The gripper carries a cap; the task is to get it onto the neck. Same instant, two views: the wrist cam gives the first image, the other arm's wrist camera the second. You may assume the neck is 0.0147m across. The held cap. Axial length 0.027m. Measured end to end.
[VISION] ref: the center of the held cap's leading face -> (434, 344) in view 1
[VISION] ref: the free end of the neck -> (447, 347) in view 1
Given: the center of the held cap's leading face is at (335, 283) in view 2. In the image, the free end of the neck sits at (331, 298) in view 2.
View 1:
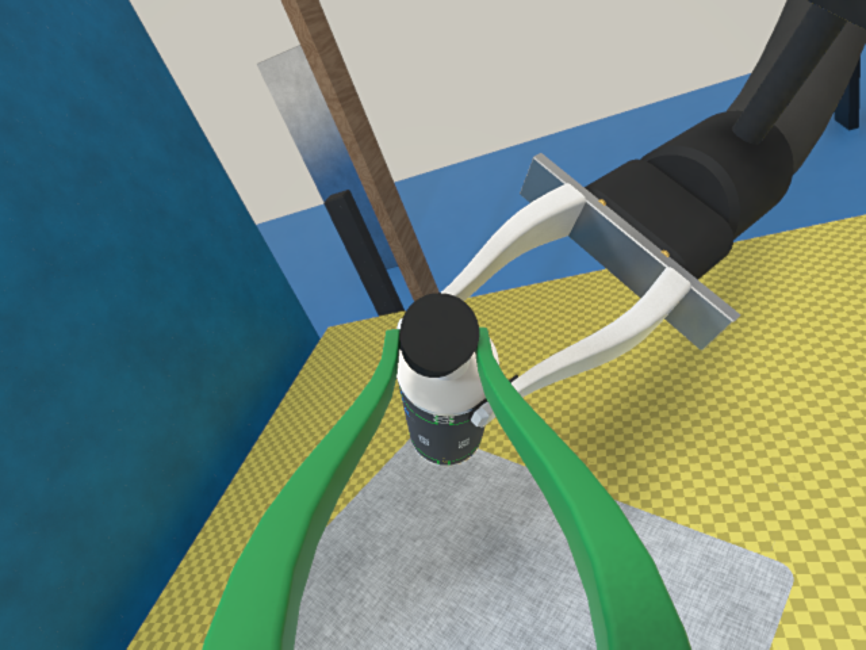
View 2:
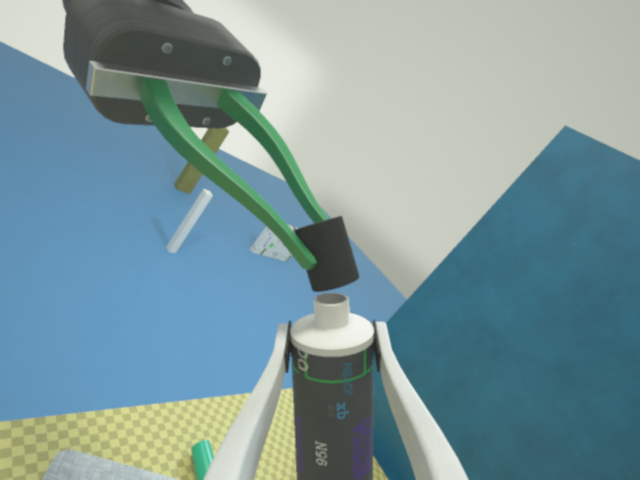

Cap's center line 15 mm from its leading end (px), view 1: (437, 337)
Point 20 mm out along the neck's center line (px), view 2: (330, 251)
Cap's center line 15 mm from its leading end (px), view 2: (325, 249)
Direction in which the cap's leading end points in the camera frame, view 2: [0.28, 0.96, 0.07]
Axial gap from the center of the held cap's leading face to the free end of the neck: 5.1 mm
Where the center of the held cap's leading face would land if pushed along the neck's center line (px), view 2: (336, 295)
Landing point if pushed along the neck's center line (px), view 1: (434, 350)
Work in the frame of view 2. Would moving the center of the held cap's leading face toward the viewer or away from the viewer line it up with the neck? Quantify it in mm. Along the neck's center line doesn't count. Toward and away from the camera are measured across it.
3.8 mm toward
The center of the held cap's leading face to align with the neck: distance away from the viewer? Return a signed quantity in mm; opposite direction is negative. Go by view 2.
-3.8
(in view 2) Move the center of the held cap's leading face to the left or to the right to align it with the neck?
Left
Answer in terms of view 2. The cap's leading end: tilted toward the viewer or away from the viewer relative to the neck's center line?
Toward
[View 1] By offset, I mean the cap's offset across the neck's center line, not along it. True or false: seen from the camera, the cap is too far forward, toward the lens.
True
